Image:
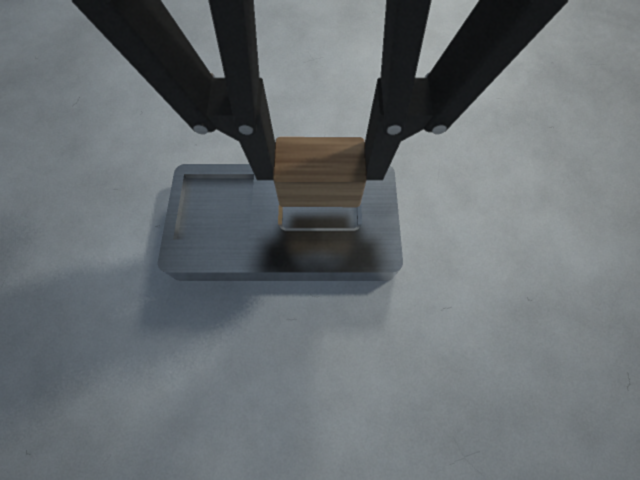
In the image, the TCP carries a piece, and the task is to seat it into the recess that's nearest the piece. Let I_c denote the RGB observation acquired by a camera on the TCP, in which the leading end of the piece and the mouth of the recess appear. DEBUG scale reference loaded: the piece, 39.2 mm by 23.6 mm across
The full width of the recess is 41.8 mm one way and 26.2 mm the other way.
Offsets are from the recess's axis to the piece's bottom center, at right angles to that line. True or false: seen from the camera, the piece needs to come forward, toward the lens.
False
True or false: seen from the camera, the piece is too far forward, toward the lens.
True
